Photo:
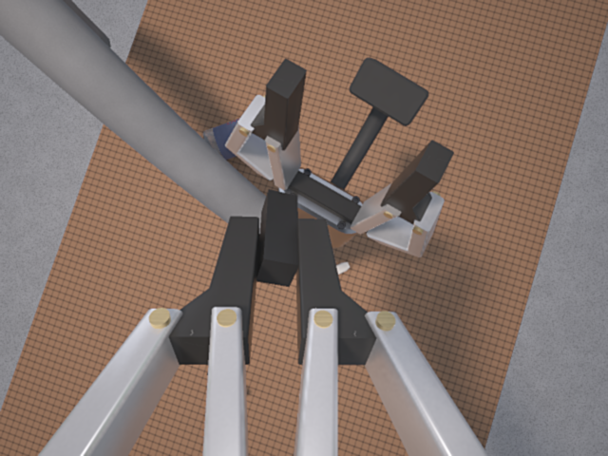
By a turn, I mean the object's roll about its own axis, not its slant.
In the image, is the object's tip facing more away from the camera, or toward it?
Away
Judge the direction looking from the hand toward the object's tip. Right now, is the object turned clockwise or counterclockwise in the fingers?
Clockwise
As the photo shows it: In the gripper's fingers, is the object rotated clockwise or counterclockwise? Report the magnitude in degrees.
Clockwise, 14 deg
